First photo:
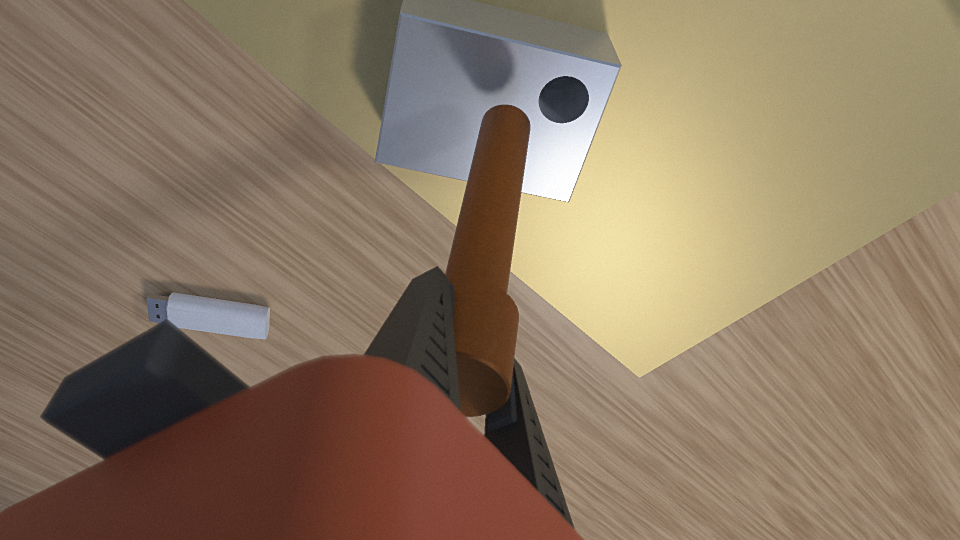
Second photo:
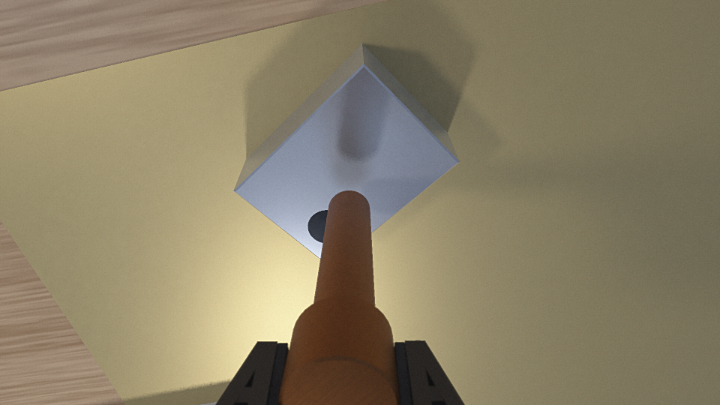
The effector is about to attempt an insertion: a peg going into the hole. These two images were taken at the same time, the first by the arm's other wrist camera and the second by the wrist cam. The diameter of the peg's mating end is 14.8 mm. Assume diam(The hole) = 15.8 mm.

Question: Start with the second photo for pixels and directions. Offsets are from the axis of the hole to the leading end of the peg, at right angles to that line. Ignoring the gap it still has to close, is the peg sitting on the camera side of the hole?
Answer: Yes

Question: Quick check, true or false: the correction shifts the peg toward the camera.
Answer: False

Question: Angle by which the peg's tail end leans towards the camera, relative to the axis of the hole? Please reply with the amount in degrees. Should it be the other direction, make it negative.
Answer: 10

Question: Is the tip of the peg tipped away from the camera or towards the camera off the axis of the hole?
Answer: away

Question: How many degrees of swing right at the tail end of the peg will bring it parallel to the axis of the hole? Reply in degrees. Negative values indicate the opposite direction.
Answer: 1

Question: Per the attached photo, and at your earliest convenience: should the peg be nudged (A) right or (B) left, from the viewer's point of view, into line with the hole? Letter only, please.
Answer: B
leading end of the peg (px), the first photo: (505, 126)
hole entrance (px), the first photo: (563, 100)
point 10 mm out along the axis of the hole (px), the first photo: (567, 114)
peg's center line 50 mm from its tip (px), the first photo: (484, 236)
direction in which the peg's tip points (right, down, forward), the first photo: [0.14, -0.69, 0.71]
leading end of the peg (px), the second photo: (349, 210)
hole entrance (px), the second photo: (327, 227)
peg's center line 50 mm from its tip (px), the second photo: (345, 280)
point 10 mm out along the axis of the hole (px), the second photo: (326, 241)
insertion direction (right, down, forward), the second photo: [-0.01, -0.51, 0.86]
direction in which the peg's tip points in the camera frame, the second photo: [0.01, -0.36, 0.93]
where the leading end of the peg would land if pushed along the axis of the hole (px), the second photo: (349, 189)
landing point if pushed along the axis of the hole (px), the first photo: (504, 105)
